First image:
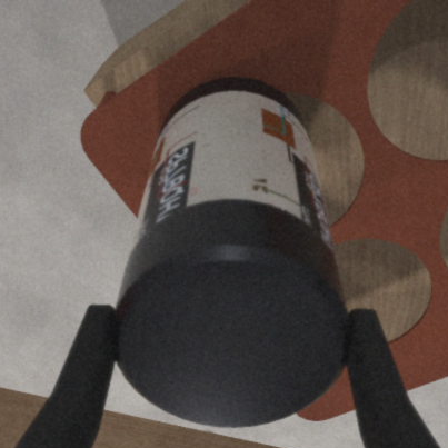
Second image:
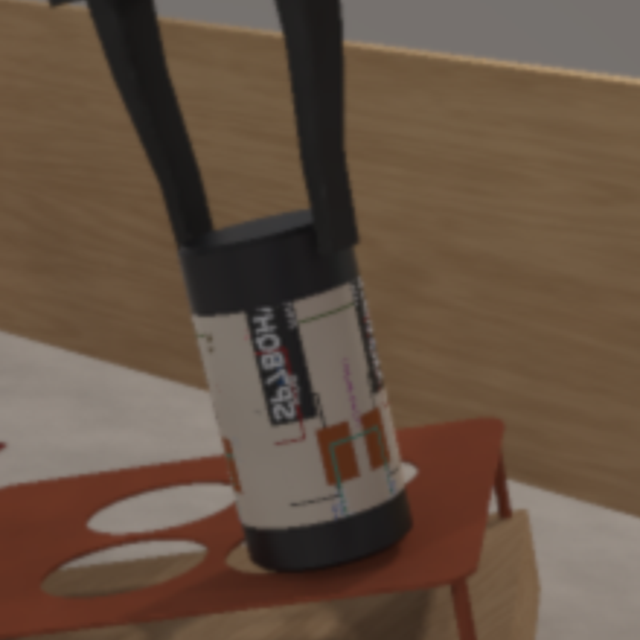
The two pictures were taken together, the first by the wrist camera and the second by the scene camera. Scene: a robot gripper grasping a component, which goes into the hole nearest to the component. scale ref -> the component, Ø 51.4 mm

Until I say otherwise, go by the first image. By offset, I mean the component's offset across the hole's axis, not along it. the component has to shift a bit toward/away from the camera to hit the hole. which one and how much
away, 8.3 mm
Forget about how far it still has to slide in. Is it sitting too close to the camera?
Yes
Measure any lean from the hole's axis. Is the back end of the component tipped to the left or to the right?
right
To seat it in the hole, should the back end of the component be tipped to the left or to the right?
left
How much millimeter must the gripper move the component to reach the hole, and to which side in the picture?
16.9 mm to the right
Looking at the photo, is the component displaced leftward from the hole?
Yes
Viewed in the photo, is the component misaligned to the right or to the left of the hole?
Left
